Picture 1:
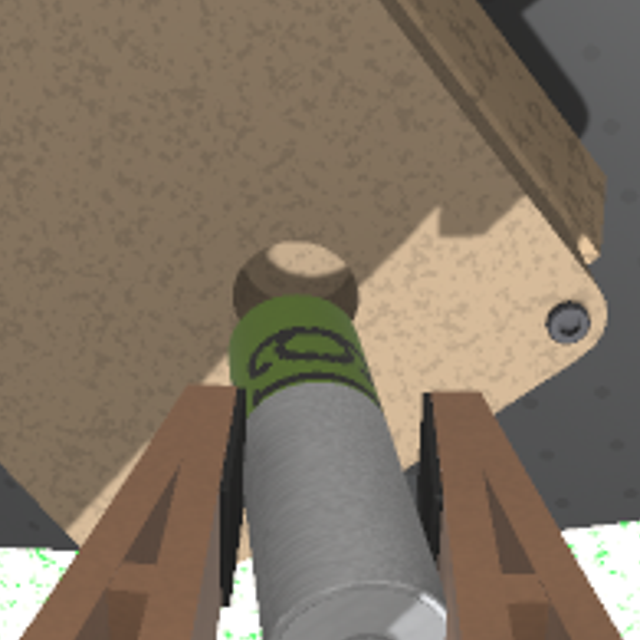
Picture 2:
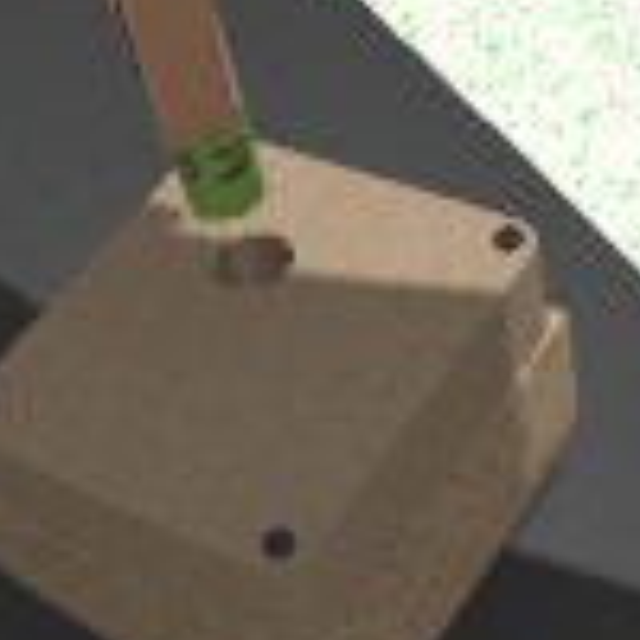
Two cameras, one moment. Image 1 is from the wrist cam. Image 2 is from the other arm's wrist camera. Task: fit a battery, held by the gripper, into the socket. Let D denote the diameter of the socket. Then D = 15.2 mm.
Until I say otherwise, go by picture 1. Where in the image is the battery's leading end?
(293, 350)

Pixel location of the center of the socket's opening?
(295, 298)

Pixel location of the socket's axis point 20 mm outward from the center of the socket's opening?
(292, 377)

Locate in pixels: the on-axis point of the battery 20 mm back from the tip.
(315, 448)

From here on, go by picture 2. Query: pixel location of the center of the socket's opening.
(253, 260)

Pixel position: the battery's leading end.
(228, 199)

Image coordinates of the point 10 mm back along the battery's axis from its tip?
(214, 153)

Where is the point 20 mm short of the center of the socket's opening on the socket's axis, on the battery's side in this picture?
(230, 180)

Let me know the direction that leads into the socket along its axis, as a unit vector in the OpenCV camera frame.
[0.23, 0.68, 0.69]

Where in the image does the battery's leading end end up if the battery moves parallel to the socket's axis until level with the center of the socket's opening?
(246, 262)

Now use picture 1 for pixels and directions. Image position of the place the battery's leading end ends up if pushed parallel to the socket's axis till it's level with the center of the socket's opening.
(296, 288)

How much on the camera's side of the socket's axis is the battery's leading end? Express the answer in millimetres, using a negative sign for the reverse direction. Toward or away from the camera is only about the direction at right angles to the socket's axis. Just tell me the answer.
1.3

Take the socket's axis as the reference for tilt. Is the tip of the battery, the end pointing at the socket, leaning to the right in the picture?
No

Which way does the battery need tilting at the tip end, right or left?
Right

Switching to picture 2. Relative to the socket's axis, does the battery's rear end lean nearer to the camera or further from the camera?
Further

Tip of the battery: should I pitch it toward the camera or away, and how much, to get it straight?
Away, 7°
